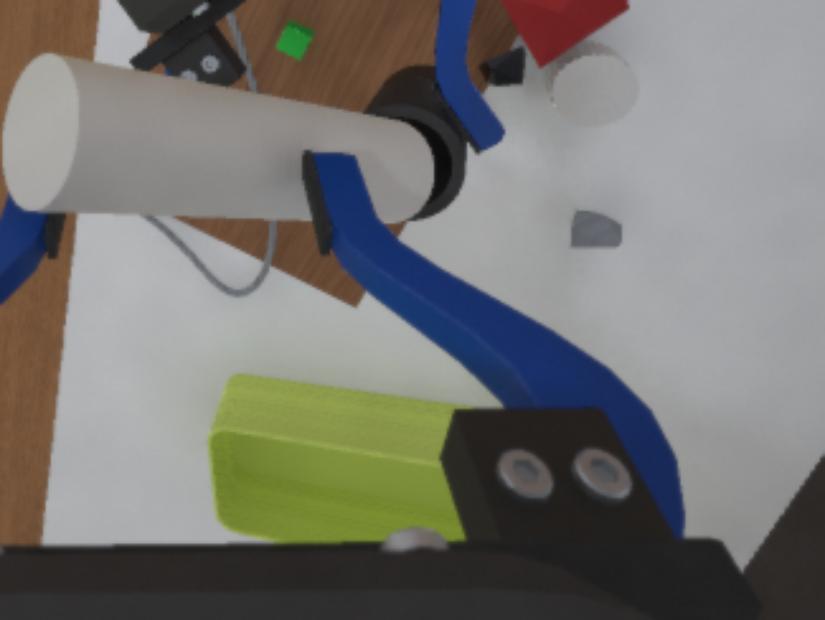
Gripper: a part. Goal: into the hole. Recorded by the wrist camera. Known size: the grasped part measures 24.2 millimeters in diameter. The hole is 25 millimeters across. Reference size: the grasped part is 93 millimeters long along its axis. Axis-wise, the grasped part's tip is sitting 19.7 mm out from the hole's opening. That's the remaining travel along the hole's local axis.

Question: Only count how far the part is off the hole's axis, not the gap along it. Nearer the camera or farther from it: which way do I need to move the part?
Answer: Farther from it.
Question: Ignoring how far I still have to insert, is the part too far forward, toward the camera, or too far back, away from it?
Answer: It's too far forward.
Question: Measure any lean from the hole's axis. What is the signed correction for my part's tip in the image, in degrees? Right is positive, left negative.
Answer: -32°
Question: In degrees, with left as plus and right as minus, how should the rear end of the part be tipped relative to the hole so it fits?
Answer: -32°
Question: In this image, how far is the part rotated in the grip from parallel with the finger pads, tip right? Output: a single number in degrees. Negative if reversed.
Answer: 50
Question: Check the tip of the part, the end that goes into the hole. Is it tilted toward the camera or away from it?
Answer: Away from it
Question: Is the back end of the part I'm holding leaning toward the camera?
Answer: Yes.
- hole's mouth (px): (401, 163)
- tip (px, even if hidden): (390, 171)
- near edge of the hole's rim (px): (418, 120)
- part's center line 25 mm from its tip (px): (322, 163)
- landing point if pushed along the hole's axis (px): (398, 149)
